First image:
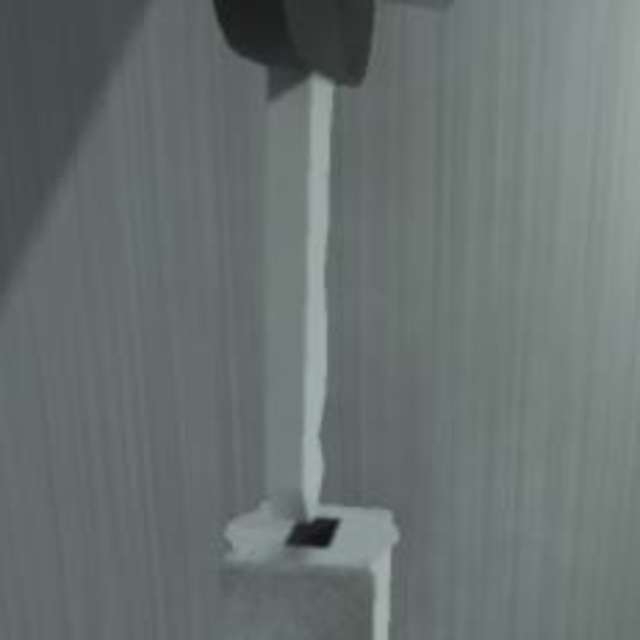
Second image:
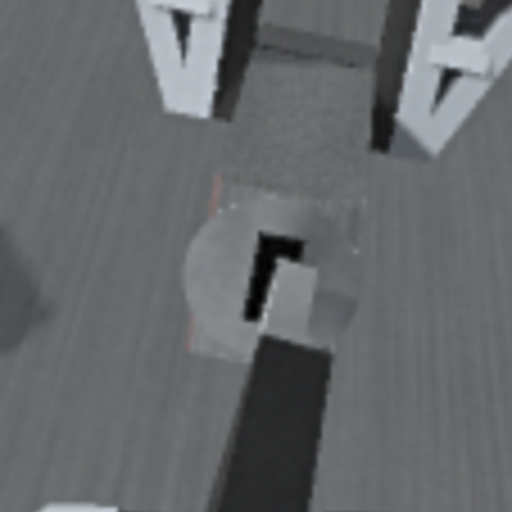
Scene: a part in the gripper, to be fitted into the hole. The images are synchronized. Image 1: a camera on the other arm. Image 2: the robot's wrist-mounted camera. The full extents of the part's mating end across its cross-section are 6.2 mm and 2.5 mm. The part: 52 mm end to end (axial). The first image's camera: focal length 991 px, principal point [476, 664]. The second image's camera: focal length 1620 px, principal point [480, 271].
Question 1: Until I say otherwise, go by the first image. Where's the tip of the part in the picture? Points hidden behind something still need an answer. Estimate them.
[295, 517]
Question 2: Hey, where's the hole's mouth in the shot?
[313, 532]
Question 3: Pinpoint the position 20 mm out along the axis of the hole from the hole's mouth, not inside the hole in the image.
[312, 224]
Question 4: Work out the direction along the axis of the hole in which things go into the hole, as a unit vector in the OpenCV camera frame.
[-0.07, 0.90, 0.44]
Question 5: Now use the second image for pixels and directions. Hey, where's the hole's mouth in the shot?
[273, 280]
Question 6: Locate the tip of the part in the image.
[291, 285]
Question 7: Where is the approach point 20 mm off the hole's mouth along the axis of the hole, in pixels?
[246, 431]
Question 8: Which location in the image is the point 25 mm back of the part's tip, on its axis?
[246, 485]
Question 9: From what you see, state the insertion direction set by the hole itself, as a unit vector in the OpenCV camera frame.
[-0.04, -0.43, 0.90]
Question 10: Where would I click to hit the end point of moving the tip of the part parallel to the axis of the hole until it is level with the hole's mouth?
[292, 277]
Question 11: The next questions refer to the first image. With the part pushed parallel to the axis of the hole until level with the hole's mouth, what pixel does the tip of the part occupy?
[295, 532]
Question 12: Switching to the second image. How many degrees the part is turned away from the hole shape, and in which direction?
4.8° clockwise
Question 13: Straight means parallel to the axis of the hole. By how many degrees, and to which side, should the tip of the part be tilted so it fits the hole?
1.6° to the left
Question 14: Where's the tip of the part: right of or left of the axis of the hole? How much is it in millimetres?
Right, 1.2 mm
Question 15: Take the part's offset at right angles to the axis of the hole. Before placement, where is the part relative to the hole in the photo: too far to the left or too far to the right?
It's too far to the right.
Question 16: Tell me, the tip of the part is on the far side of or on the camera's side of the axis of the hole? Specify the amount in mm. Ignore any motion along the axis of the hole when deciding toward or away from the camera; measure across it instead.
Camera's side, 0.4 mm
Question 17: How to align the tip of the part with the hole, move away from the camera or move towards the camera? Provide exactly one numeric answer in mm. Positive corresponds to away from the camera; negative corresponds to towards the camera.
0.4
